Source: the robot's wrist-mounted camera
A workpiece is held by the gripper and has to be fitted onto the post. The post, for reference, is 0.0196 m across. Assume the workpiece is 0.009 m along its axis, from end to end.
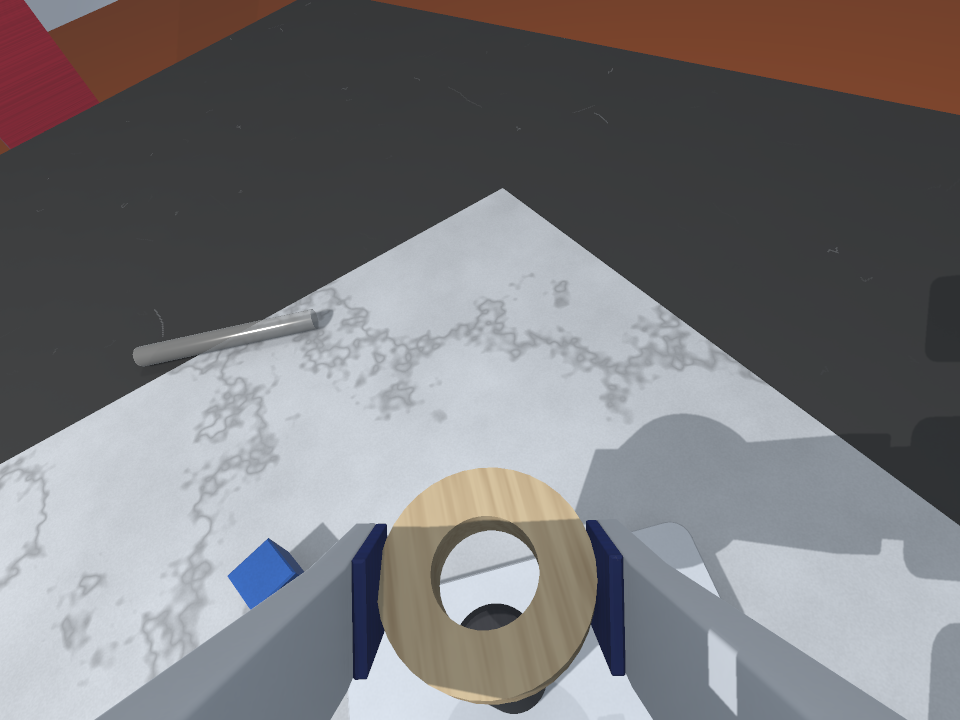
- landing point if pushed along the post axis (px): (499, 600)

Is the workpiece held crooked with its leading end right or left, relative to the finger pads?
right
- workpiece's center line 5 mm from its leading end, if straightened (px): (486, 575)
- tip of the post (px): (494, 649)
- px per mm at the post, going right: 4.5

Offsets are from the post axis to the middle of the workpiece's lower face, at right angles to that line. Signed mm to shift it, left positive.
1 mm

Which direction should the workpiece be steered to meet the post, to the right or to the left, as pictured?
It should be steered to the left.

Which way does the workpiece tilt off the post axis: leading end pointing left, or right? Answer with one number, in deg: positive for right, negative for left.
0

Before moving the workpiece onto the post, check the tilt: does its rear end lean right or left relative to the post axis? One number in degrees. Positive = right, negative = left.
0
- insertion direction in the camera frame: [0.15, 0.59, 0.79]

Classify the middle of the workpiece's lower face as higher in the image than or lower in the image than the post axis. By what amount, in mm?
10 mm higher

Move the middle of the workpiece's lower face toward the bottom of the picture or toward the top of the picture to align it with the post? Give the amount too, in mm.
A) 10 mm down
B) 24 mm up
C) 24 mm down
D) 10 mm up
A
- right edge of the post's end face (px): (531, 648)
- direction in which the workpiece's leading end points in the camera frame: [0.14, 0.59, 0.79]
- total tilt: 0 degrees
